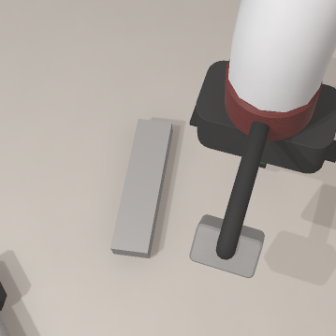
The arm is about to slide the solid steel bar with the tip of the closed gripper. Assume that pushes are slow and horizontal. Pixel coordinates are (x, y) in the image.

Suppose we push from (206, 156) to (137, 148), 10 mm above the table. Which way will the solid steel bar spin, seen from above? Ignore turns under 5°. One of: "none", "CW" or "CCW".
CCW
